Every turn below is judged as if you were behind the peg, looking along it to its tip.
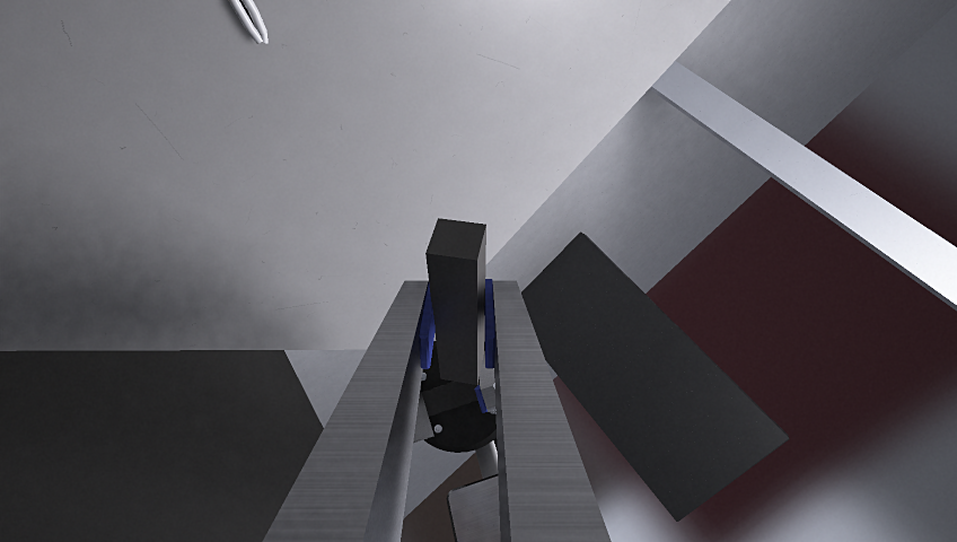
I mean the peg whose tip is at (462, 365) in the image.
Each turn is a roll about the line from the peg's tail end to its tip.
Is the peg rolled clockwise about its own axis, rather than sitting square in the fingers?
yes
